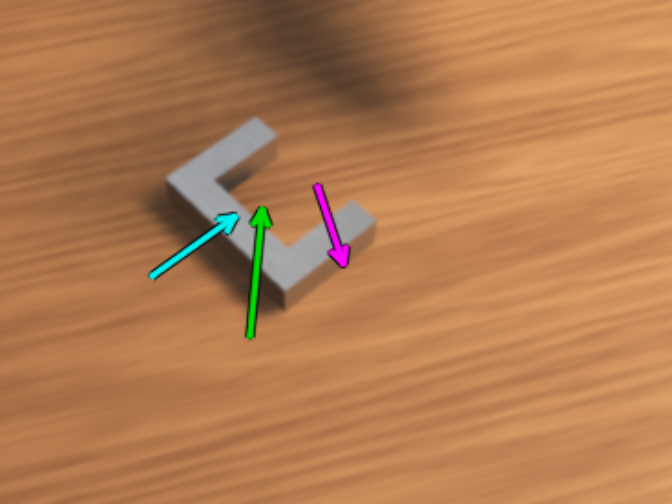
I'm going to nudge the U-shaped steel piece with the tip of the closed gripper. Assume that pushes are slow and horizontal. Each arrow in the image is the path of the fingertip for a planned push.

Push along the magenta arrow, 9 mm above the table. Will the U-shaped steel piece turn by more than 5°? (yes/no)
yes
